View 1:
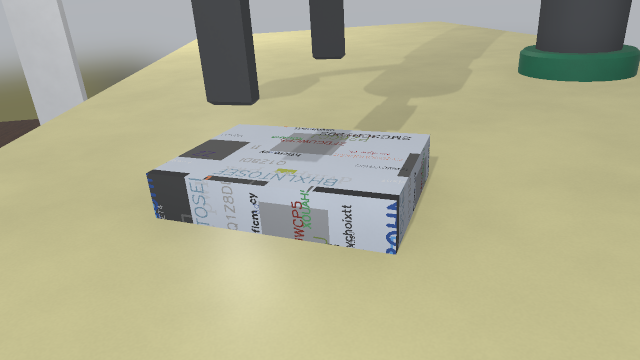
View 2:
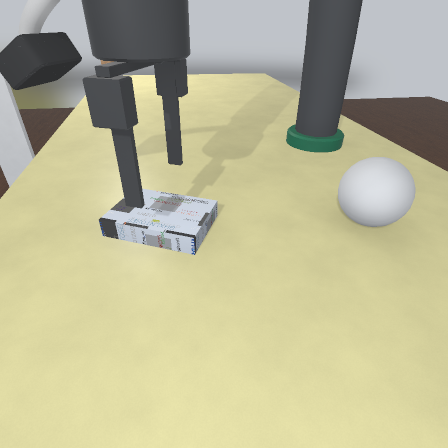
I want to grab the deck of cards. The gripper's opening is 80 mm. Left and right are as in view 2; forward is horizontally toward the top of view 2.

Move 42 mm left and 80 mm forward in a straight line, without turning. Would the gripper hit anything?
No.
